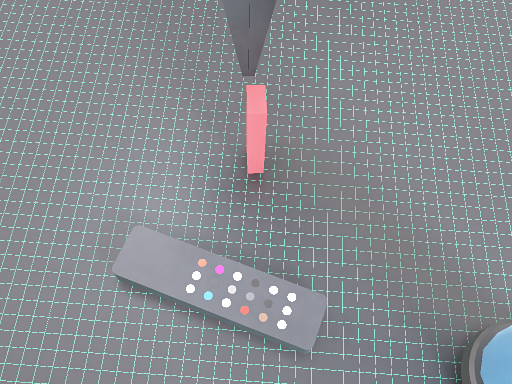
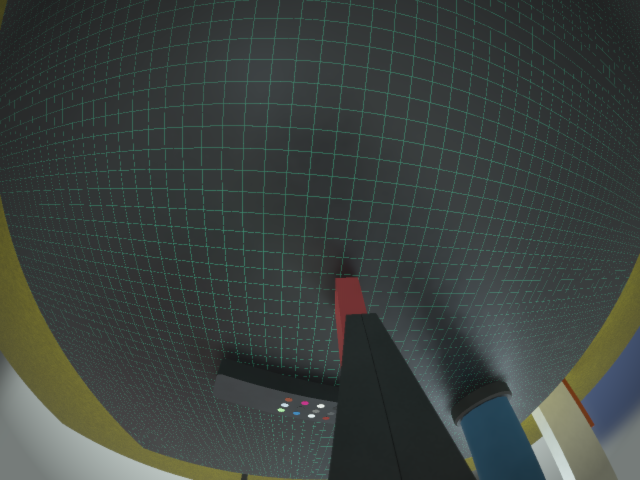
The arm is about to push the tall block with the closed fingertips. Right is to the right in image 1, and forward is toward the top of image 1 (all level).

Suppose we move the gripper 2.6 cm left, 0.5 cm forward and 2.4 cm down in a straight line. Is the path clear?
Yes.
